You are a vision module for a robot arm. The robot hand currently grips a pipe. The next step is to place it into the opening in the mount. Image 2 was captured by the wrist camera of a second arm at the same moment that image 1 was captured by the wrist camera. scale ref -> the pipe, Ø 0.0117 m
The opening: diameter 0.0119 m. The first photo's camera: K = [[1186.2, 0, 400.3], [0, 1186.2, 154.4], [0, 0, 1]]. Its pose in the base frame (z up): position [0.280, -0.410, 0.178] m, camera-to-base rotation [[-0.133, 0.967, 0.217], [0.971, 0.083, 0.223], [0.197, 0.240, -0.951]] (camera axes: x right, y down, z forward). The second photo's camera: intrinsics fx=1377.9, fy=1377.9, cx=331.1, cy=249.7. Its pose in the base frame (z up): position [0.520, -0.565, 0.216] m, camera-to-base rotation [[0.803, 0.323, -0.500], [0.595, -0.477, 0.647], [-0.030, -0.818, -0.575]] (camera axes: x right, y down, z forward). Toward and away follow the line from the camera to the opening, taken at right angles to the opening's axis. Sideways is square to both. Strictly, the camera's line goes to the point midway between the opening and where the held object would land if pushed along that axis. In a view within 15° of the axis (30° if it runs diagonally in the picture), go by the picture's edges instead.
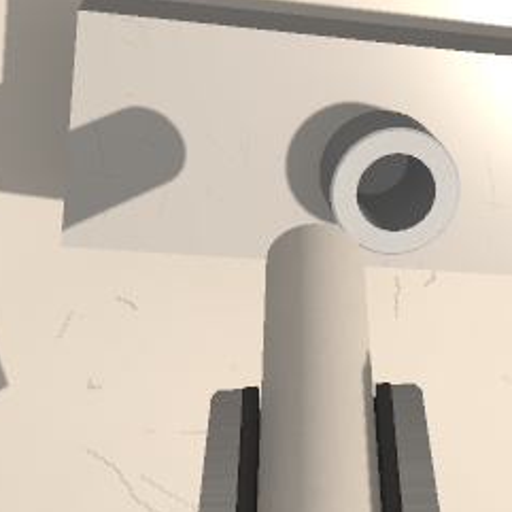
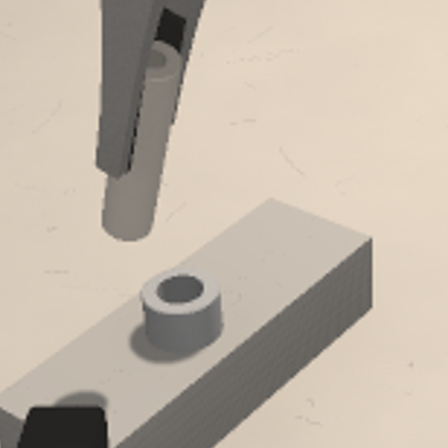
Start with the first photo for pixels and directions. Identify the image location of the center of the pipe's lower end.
(315, 262)
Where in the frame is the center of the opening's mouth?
(396, 192)
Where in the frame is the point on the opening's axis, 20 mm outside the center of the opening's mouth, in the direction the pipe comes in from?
(426, 234)
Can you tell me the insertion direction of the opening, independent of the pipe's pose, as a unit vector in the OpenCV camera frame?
[-0.20, -0.24, 0.95]
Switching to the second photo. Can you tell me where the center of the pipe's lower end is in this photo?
(127, 221)
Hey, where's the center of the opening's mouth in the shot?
(180, 289)
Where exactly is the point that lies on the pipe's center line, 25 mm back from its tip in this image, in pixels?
(139, 147)
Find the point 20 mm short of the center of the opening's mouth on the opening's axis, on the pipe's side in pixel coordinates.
(172, 222)
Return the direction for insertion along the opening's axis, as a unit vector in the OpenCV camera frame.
[0.03, 0.82, 0.57]
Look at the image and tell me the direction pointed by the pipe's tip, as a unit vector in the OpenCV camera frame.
[-0.21, 0.62, 0.76]
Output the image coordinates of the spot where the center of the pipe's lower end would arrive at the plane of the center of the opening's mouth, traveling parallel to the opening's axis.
(141, 324)
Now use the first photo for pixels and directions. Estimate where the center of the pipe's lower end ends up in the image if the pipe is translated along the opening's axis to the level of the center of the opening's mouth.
(288, 195)
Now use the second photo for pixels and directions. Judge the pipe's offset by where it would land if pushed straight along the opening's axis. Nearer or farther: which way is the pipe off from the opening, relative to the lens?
Nearer
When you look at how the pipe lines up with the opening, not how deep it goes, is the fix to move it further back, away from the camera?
Yes
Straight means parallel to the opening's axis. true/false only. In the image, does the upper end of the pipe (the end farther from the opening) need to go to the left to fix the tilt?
true
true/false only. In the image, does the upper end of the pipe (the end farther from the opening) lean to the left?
false
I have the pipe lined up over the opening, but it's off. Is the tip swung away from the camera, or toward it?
Away from the camera.
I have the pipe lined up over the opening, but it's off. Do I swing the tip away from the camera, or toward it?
Toward the camera.
